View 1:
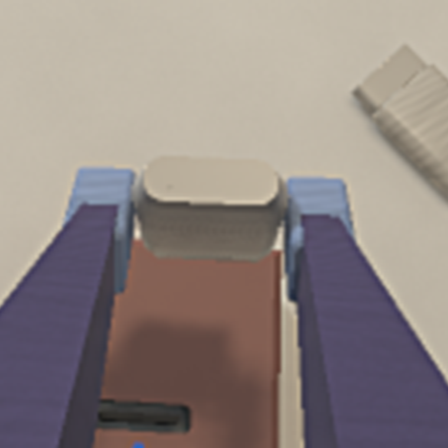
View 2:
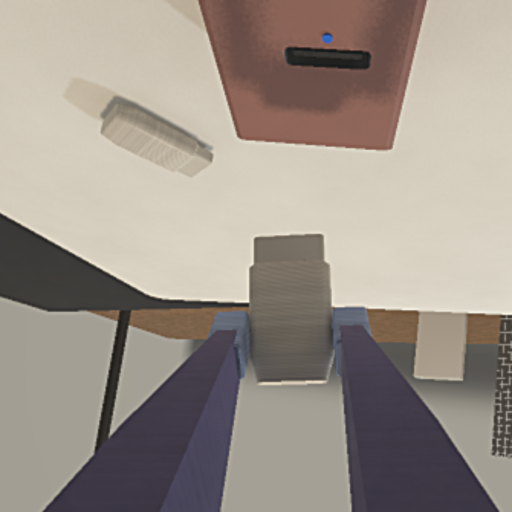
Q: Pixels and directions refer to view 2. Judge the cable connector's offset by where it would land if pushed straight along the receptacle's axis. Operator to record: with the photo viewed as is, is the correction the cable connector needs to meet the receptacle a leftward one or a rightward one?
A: Rightward
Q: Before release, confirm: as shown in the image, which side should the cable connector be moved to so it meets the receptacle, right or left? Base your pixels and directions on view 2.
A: Right
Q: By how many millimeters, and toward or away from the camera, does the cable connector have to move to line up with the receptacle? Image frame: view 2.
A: 24.7 mm toward the camera.
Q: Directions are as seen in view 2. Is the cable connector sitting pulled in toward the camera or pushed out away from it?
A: Pushed out away from the camera, 24.7 mm.
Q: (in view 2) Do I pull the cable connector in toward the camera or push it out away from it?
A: Pull it in toward the camera, 24.7 mm.
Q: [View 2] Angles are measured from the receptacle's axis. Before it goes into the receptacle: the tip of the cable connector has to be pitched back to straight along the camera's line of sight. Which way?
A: Toward the lens
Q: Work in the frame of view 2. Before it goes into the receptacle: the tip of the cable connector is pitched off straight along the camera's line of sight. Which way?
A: Away from the lens
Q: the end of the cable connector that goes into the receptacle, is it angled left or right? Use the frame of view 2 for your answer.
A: left
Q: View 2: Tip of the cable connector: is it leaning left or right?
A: Left.
